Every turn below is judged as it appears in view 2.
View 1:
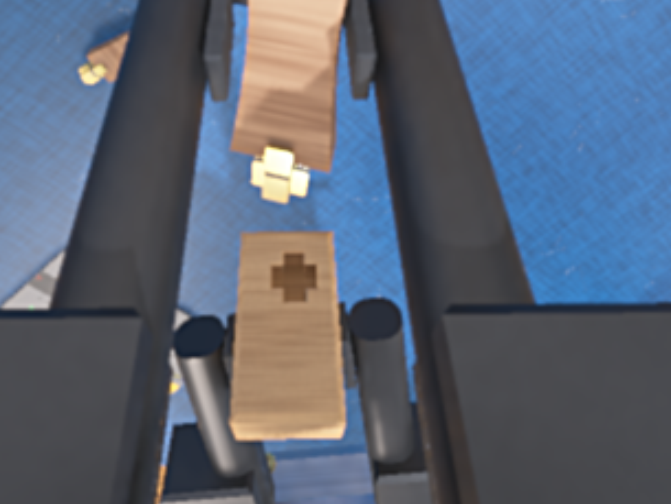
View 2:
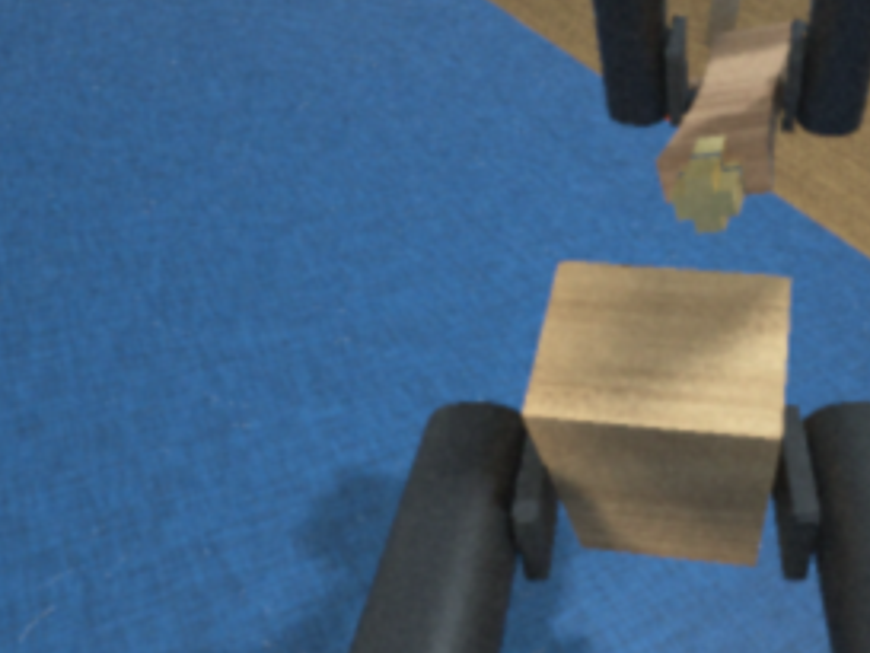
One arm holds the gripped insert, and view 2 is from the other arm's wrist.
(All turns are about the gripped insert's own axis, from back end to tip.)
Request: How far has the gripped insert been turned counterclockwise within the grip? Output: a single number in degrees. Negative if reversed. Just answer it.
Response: +13

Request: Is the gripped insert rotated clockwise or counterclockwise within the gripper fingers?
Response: counterclockwise

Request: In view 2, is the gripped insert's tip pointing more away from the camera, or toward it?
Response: toward
